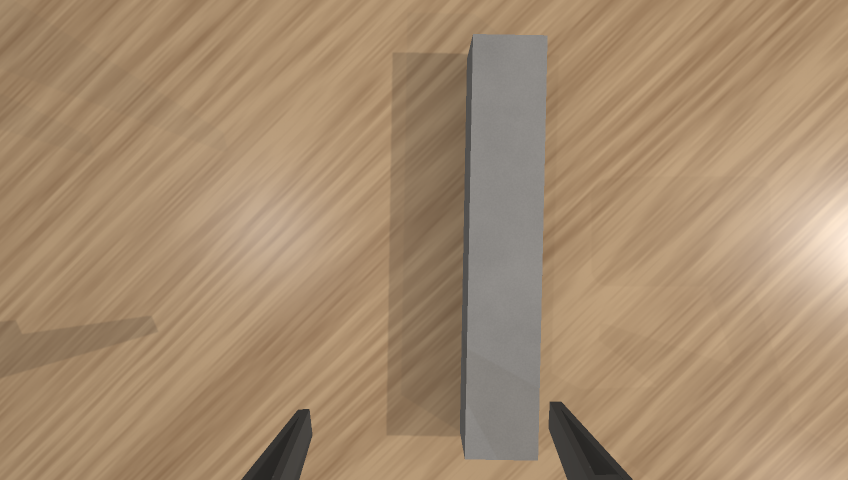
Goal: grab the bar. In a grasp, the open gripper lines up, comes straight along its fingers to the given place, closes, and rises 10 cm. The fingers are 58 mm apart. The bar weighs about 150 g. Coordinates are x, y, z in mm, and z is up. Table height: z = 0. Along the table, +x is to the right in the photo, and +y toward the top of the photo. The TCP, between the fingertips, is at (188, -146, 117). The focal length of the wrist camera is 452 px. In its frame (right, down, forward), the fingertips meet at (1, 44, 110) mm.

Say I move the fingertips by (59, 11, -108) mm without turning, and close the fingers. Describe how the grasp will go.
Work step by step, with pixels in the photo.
Open fingertips: (488, 304) and (608, 300)
Their height above the table: 9 mm
Way in: a finger hits the bar at (495, 330).
Answer: A finger hits the bar on the way in.

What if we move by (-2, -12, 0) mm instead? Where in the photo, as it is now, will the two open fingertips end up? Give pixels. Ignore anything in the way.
(304, 470) and (542, 463)

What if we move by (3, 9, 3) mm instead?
(321, 391) and (566, 384)

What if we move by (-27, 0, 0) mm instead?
(200, 422) and (438, 414)

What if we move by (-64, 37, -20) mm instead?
(105, 264) and (307, 258)

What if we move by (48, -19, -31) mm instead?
(488, 440) and (674, 434)

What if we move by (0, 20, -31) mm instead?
(335, 317) and (521, 312)

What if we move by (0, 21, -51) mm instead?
(346, 304) and (509, 299)
